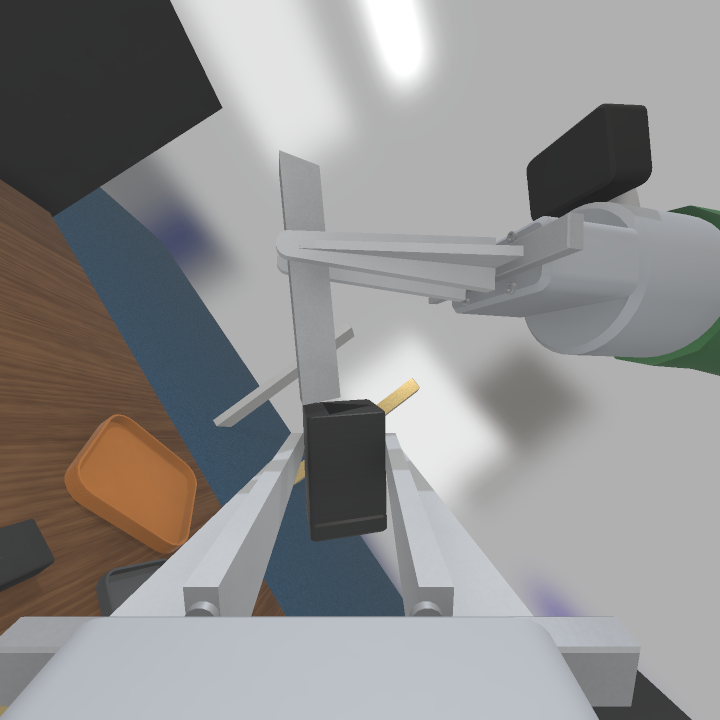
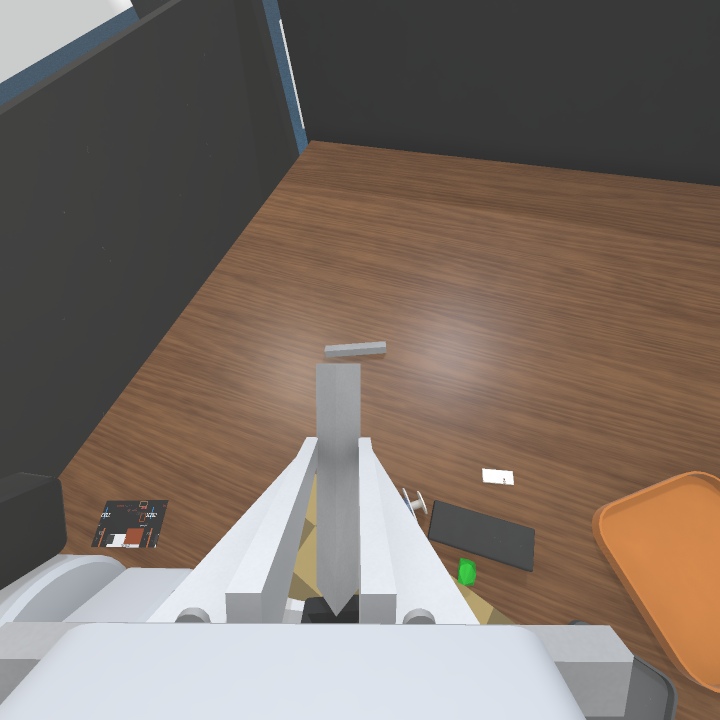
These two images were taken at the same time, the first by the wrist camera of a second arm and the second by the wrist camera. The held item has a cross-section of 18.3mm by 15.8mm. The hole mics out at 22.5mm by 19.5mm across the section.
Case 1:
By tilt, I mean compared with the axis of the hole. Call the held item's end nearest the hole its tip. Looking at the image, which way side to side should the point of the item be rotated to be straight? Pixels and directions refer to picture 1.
Left
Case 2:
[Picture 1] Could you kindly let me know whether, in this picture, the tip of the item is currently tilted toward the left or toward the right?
The tip is tilted toward the right.
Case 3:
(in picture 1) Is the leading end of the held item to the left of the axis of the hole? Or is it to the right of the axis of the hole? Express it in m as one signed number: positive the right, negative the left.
-0.0106
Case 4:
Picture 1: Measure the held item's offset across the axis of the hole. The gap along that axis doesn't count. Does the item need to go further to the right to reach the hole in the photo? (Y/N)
Y
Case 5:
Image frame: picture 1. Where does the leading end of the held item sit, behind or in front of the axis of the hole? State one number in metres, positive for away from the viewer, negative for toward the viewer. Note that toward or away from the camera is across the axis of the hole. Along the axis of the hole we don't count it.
-0.0006
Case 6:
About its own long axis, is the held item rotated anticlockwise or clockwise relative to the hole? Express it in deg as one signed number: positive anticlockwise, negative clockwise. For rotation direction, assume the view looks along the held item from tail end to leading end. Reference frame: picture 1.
0
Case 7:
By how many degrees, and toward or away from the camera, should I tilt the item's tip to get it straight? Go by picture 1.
3 degrees, away from the camera.
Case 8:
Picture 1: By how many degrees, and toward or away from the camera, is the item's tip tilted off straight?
3 degrees, toward the camera.
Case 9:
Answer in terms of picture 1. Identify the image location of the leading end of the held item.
[314, 400]
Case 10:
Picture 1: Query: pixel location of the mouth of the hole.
[341, 407]
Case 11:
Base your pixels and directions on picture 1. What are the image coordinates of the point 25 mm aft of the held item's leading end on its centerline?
[309, 338]
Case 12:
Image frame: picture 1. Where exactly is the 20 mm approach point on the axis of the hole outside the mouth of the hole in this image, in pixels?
[340, 358]
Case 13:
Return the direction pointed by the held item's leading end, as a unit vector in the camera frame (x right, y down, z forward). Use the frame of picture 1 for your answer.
[0.09, 1.00, 0.03]
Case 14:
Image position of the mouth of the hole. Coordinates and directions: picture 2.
[334, 626]
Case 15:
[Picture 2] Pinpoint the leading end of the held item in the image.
[337, 595]
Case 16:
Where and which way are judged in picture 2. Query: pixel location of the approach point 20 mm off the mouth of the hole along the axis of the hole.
[331, 576]
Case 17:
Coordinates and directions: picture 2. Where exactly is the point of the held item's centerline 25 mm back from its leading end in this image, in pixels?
[337, 535]
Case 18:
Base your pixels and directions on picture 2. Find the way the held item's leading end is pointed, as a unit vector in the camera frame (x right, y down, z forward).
[0.00, 1.00, 0.03]
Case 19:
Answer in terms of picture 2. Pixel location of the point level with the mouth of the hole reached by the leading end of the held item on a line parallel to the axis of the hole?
[338, 603]
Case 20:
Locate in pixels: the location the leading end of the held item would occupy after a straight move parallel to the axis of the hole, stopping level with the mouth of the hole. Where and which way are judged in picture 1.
[315, 408]
